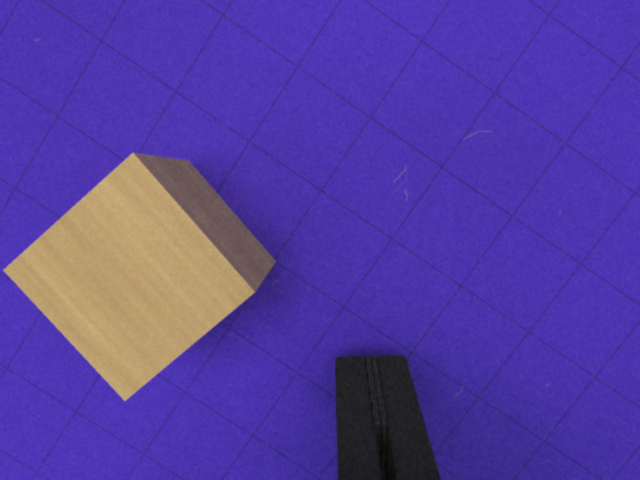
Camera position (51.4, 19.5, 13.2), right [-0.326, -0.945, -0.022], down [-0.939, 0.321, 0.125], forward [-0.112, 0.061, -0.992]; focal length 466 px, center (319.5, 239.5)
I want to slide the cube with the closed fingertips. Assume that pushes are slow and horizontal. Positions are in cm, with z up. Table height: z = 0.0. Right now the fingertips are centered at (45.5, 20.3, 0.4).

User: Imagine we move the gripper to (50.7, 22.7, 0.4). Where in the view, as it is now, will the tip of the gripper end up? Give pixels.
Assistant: (229, 242)

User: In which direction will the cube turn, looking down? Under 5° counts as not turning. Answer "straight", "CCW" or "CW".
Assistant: CCW
